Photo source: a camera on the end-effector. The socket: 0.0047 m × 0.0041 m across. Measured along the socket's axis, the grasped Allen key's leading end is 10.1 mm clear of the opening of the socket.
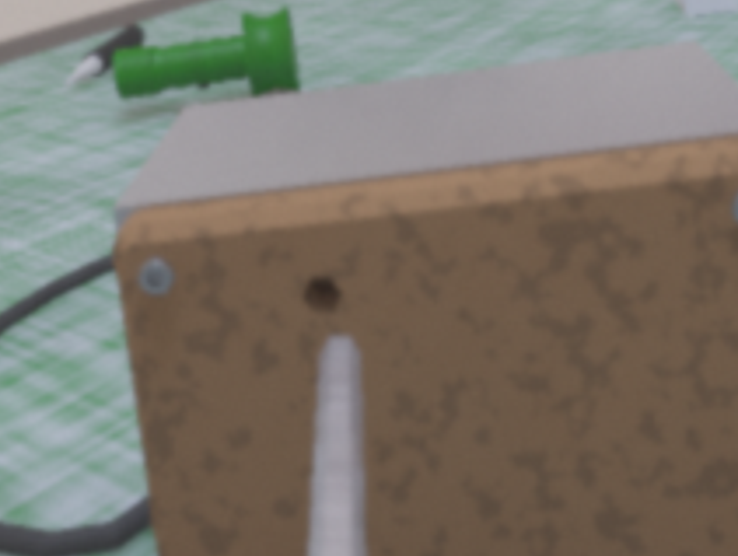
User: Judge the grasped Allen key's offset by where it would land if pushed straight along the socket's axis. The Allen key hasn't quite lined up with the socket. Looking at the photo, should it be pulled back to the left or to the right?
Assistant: It should be pulled back to the left.
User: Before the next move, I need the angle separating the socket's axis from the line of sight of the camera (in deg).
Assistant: 24
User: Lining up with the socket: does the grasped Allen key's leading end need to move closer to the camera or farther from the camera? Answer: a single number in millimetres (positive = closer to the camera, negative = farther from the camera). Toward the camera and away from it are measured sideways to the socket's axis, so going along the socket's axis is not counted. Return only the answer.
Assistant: 1.0
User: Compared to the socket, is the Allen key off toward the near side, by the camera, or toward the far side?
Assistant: Toward the far side, 1.0 mm.
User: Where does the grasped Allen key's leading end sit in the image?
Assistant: (340, 353)
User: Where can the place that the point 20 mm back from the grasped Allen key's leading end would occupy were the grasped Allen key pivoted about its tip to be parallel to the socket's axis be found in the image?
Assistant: (323, 464)
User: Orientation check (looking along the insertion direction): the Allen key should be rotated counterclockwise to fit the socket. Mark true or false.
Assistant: True
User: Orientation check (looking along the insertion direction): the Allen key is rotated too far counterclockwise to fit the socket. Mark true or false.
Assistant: False
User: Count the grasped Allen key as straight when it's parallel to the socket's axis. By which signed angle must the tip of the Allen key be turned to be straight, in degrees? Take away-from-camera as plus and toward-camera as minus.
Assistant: -4°
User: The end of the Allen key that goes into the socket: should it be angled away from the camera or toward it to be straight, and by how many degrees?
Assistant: Toward the camera, 4°
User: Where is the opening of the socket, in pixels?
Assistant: (322, 295)
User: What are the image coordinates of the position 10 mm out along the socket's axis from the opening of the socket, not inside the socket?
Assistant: (313, 337)
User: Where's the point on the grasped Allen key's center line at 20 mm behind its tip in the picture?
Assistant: (338, 451)
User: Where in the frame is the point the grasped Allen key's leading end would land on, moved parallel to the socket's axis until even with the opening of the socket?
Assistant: (346, 310)
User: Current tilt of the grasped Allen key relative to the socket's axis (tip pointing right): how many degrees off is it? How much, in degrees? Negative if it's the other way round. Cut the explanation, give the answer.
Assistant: -3
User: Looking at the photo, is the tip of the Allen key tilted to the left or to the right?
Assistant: To the left.
